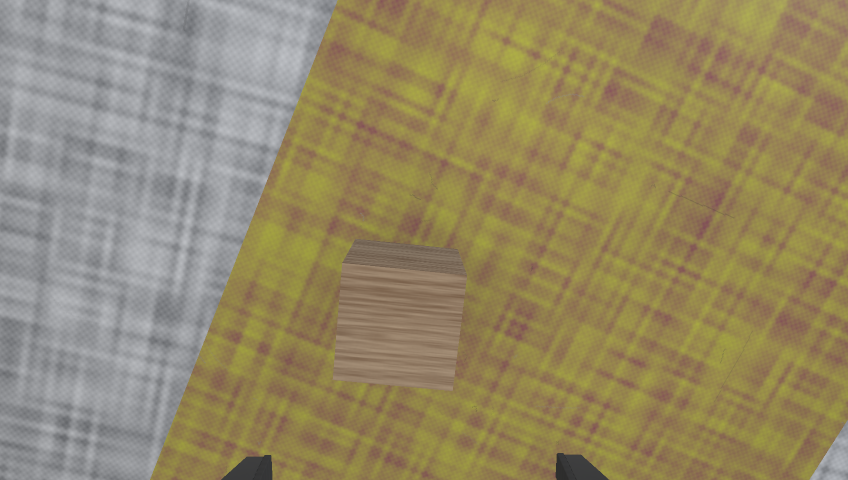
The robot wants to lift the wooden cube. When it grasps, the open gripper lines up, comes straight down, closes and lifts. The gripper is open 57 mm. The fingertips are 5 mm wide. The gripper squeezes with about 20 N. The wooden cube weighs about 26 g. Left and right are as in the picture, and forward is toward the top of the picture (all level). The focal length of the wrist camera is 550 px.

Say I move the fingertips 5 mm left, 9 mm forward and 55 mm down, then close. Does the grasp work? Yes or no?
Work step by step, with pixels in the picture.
Open fingertips: [299, 328] and [492, 328]
Their height above the table: 31 mm
Way in: clear.
The fingers overlap it by 5 mm from their tips.
Width at the pads: 35 mm
Once gripped, the pads press on it about 5° from head-on.
Weight: about 26 g
Center of mass: [400, 309], 2 mm horizontally from the middle of where it's gripped
The pads can hold that.
Answer: Yes

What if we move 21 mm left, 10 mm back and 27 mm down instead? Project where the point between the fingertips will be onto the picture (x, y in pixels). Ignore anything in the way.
[332, 436]
